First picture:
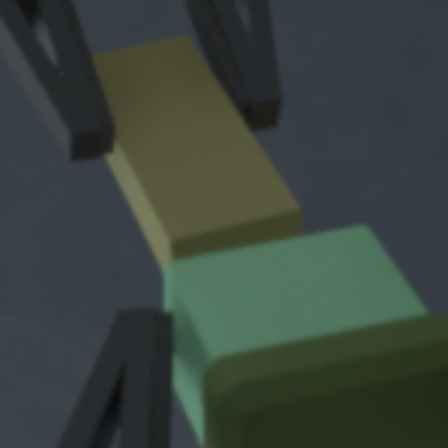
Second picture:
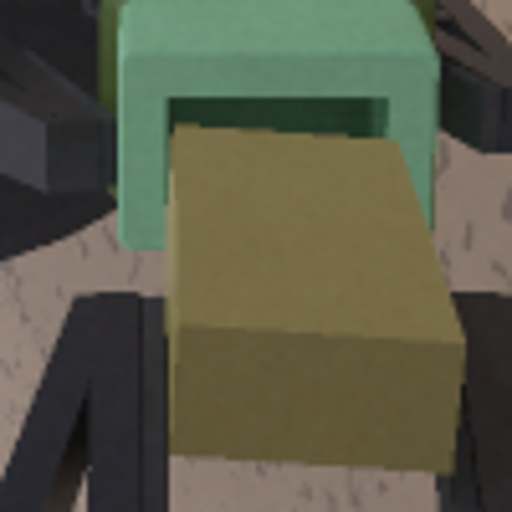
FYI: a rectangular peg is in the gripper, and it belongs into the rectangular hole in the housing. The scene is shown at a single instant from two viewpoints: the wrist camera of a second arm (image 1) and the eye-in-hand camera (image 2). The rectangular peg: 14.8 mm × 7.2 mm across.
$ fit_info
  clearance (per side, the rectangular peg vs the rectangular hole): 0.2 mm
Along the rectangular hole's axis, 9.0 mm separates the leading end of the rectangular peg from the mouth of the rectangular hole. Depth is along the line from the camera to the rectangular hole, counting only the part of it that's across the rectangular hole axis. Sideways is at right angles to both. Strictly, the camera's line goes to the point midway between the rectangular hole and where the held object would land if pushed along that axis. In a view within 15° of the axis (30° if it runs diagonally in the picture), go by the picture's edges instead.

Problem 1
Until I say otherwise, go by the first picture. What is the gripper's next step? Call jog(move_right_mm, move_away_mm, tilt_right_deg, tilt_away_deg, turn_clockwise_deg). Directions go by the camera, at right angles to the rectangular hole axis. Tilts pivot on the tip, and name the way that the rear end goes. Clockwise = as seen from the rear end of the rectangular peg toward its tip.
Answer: jog(0.1, 0.0, 0, 0, -4)
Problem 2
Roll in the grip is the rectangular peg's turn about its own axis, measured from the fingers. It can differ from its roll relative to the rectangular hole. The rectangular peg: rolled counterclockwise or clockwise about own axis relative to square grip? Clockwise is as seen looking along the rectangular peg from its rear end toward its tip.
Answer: clockwise
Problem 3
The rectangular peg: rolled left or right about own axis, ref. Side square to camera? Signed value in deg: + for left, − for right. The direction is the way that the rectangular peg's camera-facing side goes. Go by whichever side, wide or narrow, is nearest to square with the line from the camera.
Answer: -21
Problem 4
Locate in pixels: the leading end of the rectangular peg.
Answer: (238, 252)
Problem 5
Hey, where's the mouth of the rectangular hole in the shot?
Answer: (266, 299)
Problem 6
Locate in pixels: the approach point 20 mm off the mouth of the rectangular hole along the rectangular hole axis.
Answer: (208, 199)
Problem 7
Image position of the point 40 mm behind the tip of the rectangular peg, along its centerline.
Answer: (138, 80)
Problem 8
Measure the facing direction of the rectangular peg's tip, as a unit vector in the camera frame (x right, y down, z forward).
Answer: [0.31, 0.59, -0.74]
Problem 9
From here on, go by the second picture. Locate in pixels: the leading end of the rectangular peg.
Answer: (281, 185)
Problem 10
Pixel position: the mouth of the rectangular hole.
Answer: (277, 151)
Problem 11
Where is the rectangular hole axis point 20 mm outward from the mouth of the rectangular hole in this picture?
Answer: (290, 231)
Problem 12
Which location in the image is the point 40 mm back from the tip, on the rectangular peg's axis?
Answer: (314, 385)
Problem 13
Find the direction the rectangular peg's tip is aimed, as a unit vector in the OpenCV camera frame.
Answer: [-0.02, -0.34, 0.94]
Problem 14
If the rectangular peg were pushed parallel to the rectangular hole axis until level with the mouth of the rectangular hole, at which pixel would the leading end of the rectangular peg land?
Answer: (275, 151)
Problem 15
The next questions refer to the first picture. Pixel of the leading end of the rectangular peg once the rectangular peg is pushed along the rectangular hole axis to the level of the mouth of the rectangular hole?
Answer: (265, 299)
